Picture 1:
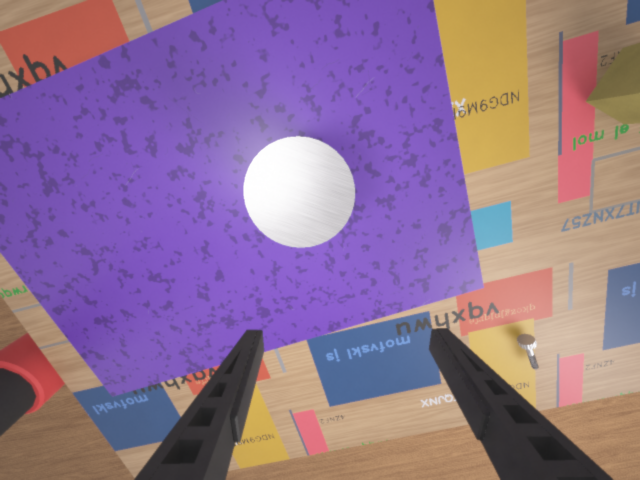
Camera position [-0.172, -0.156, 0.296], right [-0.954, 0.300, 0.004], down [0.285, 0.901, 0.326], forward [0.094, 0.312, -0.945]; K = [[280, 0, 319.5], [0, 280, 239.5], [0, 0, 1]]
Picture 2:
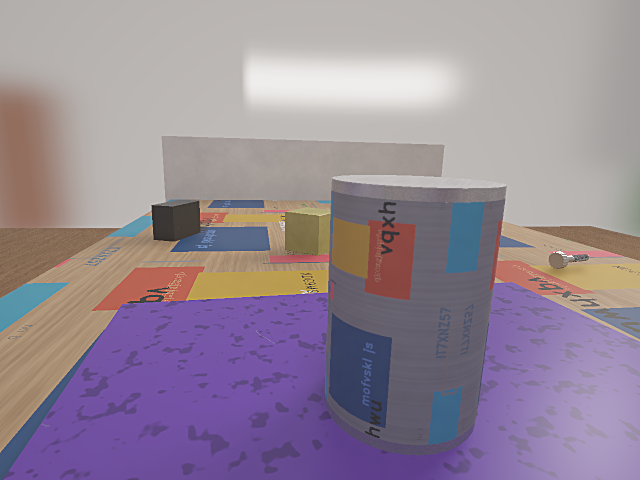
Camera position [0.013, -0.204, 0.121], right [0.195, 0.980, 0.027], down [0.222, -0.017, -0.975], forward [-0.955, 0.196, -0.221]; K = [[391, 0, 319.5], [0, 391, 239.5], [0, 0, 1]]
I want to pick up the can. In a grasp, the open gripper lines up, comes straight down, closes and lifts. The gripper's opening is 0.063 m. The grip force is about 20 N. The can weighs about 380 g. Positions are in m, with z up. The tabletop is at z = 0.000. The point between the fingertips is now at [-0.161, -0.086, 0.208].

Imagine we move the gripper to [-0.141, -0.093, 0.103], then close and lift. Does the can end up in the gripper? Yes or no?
No

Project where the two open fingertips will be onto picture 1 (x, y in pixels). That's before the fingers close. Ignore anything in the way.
[261, 244] and [347, 243]

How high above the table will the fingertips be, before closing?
0.103 m
